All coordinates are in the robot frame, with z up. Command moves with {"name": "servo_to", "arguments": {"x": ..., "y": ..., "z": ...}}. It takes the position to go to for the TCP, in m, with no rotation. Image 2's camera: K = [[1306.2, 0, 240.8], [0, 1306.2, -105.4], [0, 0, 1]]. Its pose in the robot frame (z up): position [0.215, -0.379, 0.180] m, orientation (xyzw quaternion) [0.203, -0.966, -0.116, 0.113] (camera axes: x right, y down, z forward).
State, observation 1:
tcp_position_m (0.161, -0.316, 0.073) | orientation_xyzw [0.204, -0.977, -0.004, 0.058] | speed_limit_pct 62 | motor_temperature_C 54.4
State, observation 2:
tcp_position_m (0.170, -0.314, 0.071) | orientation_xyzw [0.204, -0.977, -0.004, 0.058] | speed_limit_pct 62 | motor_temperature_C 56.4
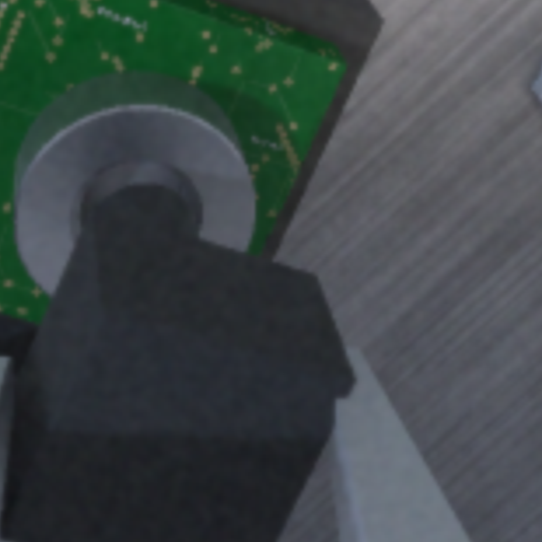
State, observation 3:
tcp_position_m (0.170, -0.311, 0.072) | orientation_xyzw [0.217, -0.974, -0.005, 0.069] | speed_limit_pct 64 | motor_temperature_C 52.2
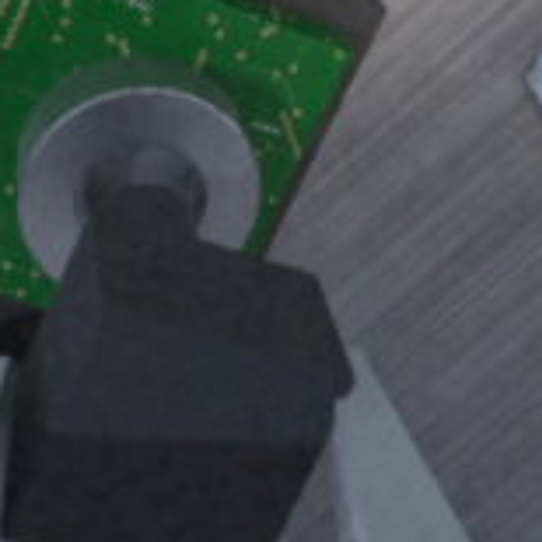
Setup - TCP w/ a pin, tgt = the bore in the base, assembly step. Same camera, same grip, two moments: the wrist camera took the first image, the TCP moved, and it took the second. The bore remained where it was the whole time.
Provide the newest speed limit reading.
64%
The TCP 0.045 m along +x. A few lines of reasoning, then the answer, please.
Now at (0.170, -0.311, 0.072)
Move by (0.045, 0.000, 0.000)
x: 0.170 + 0.045 = 0.215
y: -0.311 + 0.000 = -0.311
z: 0.072 + 0.000 = 0.072
Answer: {"name": "servo_to", "arguments": {"x": 0.215, "y": -0.311, "z": 0.072}}
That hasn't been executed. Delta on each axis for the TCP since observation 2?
(0.000, 0.003, 0.001)
